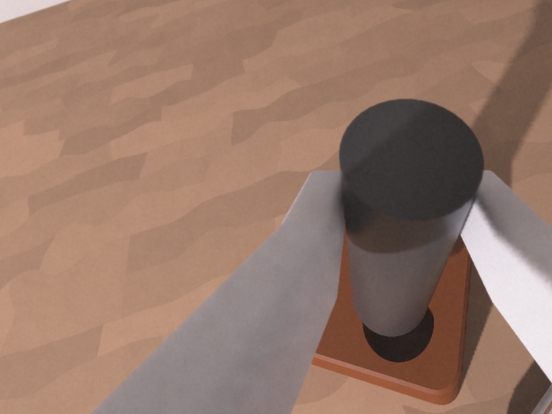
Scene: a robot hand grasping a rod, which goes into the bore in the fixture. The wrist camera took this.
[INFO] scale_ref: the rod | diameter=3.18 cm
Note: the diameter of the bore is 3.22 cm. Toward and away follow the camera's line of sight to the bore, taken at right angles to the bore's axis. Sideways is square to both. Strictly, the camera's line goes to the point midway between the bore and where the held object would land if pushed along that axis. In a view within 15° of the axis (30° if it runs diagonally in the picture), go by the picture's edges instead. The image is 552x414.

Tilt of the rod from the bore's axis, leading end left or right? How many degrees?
Left, 9°
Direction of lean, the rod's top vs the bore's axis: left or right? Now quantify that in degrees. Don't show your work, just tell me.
Right, 9°
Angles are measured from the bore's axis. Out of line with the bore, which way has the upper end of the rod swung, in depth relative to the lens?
Toward the lens
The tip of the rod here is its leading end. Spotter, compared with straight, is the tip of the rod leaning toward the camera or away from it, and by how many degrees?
Away from the camera, 5°
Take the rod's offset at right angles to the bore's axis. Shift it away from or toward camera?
Toward
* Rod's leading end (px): (390, 291)
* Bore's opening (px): (397, 319)
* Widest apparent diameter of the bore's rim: 81 px
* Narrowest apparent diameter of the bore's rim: 71 px
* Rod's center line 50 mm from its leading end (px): (397, 243)
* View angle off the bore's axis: 15°
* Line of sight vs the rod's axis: 16°
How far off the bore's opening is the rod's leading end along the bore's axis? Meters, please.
Can't tell exactly from nearly end-on: probably 0.0200 to 0.0410 m. A side view would help.
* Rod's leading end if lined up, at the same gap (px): (390, 303)
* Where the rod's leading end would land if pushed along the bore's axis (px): (397, 308)
